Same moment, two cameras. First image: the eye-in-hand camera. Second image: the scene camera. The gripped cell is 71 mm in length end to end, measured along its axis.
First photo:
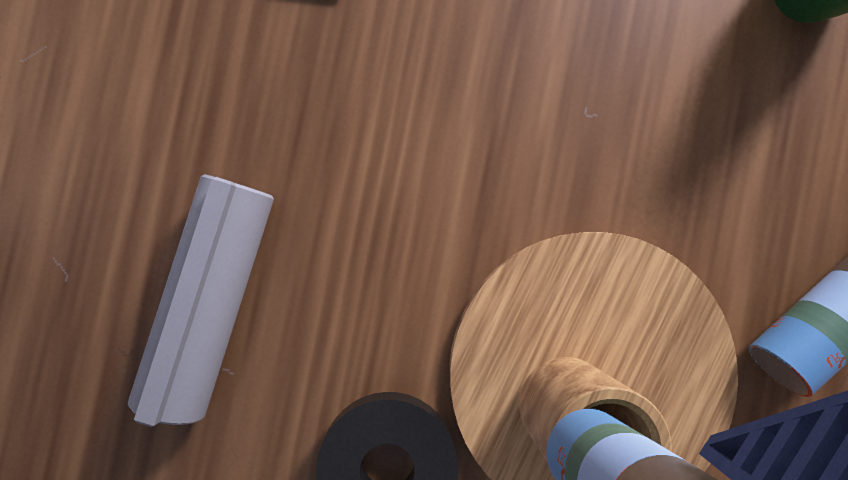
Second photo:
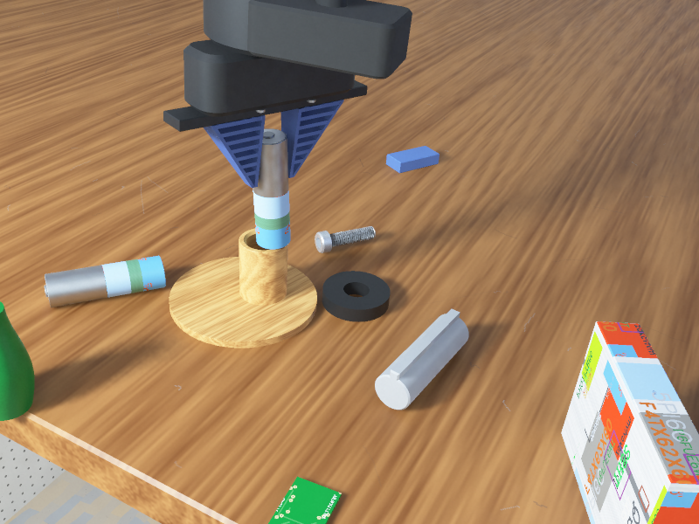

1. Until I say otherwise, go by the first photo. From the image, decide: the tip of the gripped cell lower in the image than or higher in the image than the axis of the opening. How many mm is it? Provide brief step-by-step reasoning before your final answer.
Leading end at [587, 452], opening at [612, 448]
Gap along the axis ≈ 0.8 mm
Pushed straight in, it lands at [586, 450]
Its miss has a component of 1.7 px down in the image
Scale that way ≈ 4.08 px/mm
Offset = 1.7 / 4.08 = 0.4 mm
So: 0.4 mm lower
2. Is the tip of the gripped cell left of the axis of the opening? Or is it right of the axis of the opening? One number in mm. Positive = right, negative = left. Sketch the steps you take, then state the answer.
Leading end at [587, 452], opening at [612, 448]
Gap along the axis ≈ 0.8 mm
Pushed straight in, it lands at [586, 450]
Its miss has a component of 25.4 px left
Scale that way ≈ 4.0 px/mm
Offset = 25.4 / 4.0 = 6.4 mm
So: -6.4
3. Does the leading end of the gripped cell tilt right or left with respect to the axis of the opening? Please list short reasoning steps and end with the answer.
Leading end at [587, 452]
10 mm back along its center line: [604, 465]
If it were straight, that would be at [602, 468]
The difference has a component of 1.6 px right
At about 4.36 px/mm, that's 1.6 / 4.36 = 0.4 mm
Its back end leans asin(0.4 / 10) = 2° that way, so its leading end points left
So: Left
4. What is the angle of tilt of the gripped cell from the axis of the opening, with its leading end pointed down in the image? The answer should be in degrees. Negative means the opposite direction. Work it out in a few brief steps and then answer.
Leading end at [587, 452]
10 mm back along its center line: [604, 465]
If it were straight, that would be at [602, 468]
The difference has a component of 2.5 px up in the image
At about 4.45 px/mm, that's 2.5 / 4.45 = 0.6 mm
Its back end leans asin(0.6 / 10) = 3° that way, so its leading end points down in the image
So: 3
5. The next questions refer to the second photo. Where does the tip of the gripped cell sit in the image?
[273, 240]
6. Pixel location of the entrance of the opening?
[263, 239]
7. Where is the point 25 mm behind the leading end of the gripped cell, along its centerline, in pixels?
[271, 205]
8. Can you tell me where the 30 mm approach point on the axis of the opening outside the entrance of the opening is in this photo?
[264, 196]
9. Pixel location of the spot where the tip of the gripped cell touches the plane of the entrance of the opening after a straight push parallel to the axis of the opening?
[273, 241]
